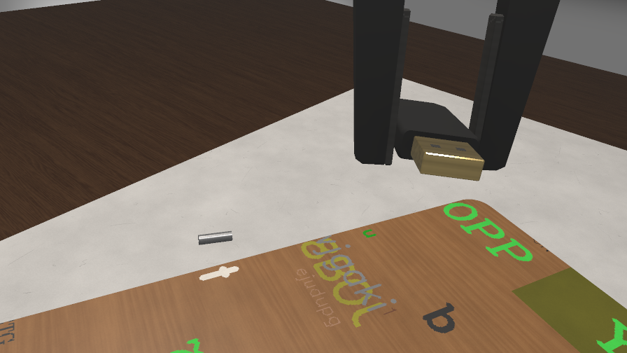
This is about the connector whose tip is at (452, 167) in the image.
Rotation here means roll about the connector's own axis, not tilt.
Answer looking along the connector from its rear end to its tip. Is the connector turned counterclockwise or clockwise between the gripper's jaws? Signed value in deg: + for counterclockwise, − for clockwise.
4.0

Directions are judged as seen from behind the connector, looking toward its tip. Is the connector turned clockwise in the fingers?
No

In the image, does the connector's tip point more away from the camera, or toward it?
Toward

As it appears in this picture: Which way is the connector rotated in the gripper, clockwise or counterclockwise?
Clockwise
